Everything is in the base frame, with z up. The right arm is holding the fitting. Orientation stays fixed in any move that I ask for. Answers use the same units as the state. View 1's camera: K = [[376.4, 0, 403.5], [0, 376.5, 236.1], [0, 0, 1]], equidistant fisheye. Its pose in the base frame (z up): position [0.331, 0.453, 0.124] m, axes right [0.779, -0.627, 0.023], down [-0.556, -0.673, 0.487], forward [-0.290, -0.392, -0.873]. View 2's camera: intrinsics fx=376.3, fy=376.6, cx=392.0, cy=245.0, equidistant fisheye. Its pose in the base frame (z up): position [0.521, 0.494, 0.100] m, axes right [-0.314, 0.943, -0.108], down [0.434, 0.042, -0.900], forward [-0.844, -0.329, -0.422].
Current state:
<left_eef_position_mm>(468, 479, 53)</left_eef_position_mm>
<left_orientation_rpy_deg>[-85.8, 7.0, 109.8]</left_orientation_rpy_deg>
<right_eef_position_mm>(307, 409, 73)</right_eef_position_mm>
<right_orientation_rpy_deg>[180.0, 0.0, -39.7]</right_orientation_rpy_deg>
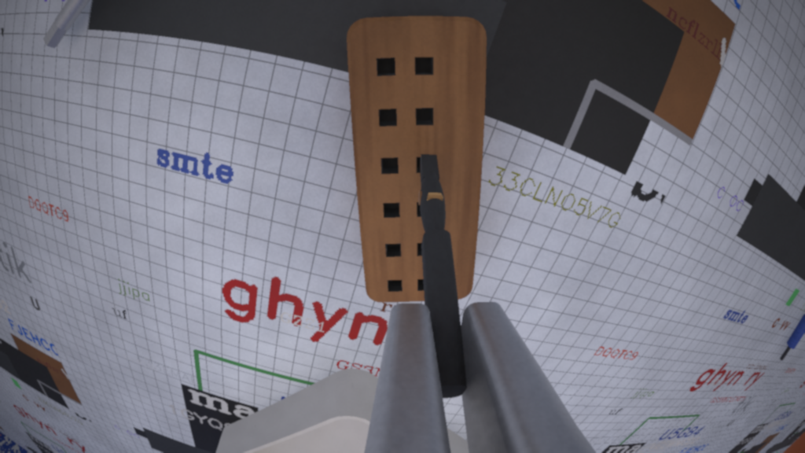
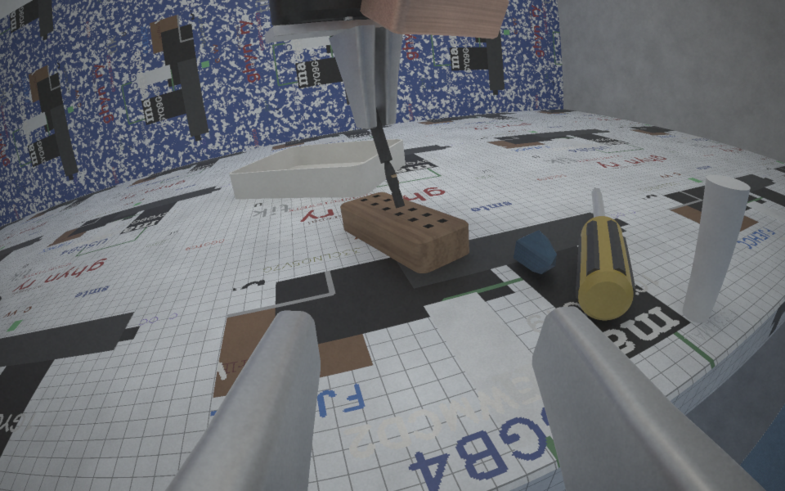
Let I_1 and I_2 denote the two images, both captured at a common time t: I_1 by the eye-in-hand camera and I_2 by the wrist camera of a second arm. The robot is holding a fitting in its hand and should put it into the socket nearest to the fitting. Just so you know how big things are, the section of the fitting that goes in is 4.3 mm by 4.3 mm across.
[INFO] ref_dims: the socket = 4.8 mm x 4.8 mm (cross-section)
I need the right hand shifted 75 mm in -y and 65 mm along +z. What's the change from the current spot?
(0, -75, 65)
